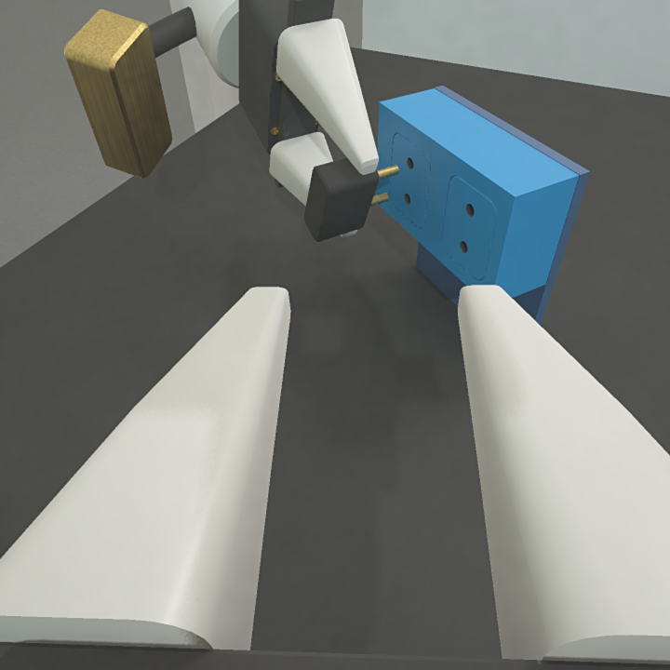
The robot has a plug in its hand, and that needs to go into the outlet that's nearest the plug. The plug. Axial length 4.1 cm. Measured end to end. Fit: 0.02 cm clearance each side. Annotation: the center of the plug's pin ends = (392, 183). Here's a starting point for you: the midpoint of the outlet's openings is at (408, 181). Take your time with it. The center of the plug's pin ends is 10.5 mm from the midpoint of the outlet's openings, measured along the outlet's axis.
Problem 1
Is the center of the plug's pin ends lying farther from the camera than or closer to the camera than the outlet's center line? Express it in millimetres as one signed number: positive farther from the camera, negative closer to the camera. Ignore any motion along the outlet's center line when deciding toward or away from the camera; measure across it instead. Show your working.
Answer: Tip at (392, 183), outlet at (408, 181)
Gap along the axis ≈ 10.5 mm
Pushed straight in, it lands at (410, 177)
Its miss has a component of 3.1 px closer to the camera
Scale that way ≈ 1.07 px/mm
Offset = 3.1 / 1.07 = 2.9 mm
=> -2.9
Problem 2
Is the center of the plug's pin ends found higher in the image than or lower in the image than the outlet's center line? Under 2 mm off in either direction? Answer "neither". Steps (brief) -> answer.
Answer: Tip at (392, 183), outlet at (408, 181)
Gap along the axis ≈ 10.5 mm
Pushed straight in, it lands at (410, 177)
Its miss has a component of 2.9 px up in the image
Scale that way ≈ 2.13 px/mm
Offset = 2.9 / 2.13 = 1.4 mm
=> neither
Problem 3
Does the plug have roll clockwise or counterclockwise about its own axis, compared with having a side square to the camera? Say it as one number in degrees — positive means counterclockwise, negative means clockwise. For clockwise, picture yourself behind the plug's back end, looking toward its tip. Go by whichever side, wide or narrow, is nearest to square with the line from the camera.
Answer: 34
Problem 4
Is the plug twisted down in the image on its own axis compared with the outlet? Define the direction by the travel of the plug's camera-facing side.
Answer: Yes
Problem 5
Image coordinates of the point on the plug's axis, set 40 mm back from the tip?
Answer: (316, 206)
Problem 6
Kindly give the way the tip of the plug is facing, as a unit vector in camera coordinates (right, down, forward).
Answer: [0.88, -0.34, 0.33]
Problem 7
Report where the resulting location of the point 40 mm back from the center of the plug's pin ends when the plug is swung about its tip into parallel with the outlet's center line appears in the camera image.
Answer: (316, 206)
